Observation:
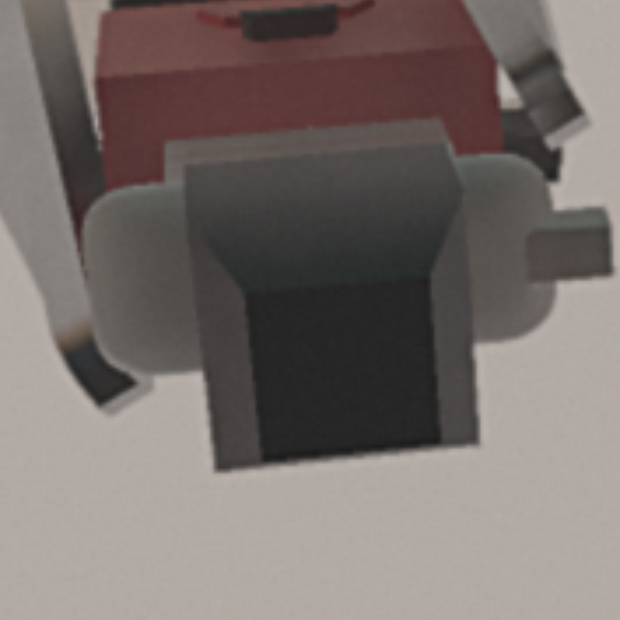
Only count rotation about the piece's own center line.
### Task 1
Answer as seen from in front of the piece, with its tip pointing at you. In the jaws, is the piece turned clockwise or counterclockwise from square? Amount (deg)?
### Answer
Clockwise, 27 degrees

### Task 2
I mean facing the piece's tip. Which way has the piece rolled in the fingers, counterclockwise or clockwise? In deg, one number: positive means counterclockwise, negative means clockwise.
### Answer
-27

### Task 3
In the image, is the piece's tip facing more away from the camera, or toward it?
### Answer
Toward

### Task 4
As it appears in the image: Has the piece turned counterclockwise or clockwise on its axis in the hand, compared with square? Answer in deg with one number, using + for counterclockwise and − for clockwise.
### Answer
-27

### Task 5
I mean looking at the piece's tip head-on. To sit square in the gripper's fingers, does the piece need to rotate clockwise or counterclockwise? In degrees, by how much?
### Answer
Counterclockwise, 27 degrees
